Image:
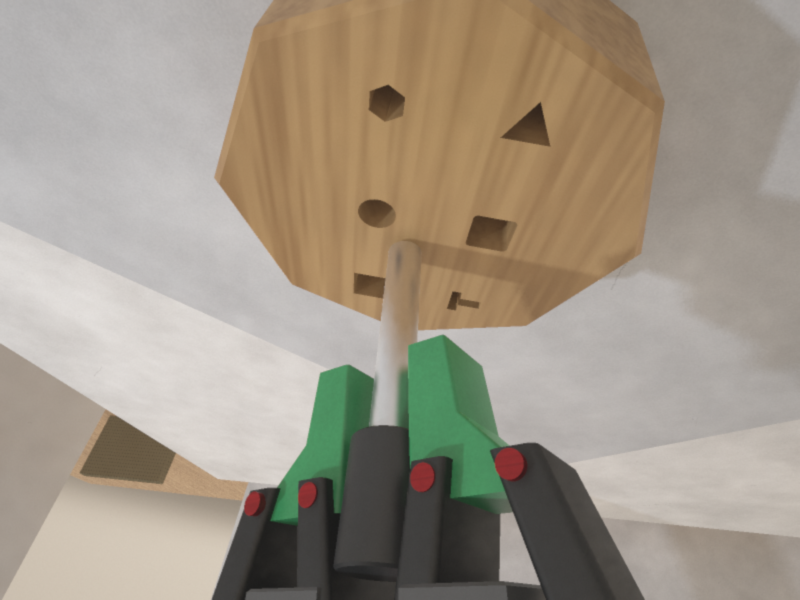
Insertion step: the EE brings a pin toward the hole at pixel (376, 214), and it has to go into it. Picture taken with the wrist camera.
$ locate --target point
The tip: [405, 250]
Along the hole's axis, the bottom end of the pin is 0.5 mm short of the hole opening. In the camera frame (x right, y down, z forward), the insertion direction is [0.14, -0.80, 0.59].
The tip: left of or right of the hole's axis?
Right
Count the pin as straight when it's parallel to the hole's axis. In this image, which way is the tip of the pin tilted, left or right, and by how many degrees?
Left, 4 degrees
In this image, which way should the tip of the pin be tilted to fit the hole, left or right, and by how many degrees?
Right, 4 degrees
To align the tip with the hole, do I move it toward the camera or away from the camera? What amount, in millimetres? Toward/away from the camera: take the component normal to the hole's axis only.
10.5 mm toward
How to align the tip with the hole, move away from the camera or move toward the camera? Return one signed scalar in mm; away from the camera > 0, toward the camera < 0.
-10.5
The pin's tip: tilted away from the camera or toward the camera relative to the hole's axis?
Away
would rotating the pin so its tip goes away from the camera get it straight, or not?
no
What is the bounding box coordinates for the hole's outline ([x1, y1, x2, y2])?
[358, 199, 395, 227]
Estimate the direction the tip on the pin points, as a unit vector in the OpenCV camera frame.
[0.07, -0.78, 0.63]
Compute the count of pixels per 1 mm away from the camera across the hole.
2.9
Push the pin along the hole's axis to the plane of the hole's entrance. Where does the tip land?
[405, 249]
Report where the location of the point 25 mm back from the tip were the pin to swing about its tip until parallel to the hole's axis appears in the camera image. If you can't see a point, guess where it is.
[391, 327]
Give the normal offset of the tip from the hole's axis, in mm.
14.0
